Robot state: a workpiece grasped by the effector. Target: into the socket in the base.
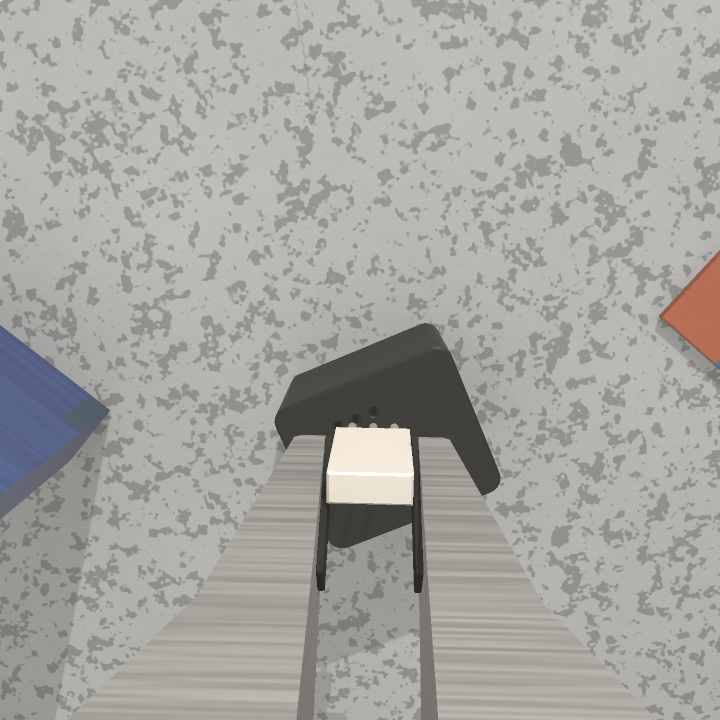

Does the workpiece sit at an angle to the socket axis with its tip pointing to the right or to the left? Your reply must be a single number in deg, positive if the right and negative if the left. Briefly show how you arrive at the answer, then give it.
Tip at (373, 427)
20 mm back along its center line: (370, 471)
If it were straight, that would be at (373, 468)
The difference has a component of 2.8 px to the left
At about 7.13 px/mm, that's 2.8 / 7.13 = 0.4 mm
Its tail end leans asin(0.4 / 20) = 1° that way, so its tip points to the right
Answer: 1

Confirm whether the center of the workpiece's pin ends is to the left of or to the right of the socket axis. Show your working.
Tip at (373, 427), socket at (355, 419)
Gap along the axis ≈ 10.1 mm
Pushed straight in, it lands at (373, 410)
Its miss has a component of 17.2 px to the right
Scale that way ≈ 5.53 px/mm
Offset = 17.2 / 5.53 = 3.1 mm
Answer: Right

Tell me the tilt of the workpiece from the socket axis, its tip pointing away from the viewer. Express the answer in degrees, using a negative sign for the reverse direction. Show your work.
If it were straight, the workpiece would be seen about 17° from end-on
It's seen about 18° from end-on
Its tail end leans 18 - 17 = 1° away from the viewer, so its tip points toward the viewer
Answer: -1

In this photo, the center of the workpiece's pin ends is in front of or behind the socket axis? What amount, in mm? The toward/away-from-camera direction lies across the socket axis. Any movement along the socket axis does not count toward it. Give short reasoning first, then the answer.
Tip at (373, 427), socket at (355, 419)
Gap along the axis ≈ 10.1 mm
Pushed straight in, it lands at (373, 410)
Its miss has a component of 9.4 px toward the viewer
Scale that way ≈ 5.33 px/mm
Offset = 9.4 / 5.33 = 1.8 mm
Answer: In front, 1.8 mm

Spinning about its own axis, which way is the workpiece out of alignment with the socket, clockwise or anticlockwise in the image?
It's out clockwise.

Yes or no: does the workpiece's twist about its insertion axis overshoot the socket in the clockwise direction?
Yes

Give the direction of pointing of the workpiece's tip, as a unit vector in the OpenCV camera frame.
[0.04, -0.23, 0.97]

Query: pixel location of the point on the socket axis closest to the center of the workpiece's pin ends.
(354, 436)

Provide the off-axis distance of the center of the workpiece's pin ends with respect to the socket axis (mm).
3.6 mm
